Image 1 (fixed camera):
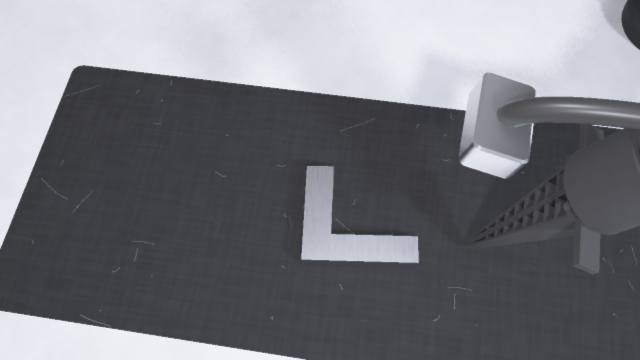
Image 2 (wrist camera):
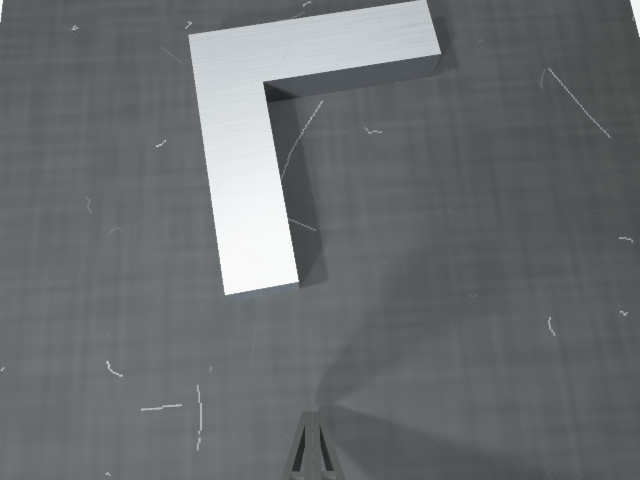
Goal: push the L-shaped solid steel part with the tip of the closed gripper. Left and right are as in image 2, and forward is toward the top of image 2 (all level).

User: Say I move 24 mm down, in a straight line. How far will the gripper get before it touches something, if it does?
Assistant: About 6 mm

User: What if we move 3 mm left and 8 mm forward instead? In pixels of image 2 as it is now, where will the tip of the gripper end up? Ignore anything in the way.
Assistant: [301, 390]

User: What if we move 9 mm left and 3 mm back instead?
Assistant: [281, 431]
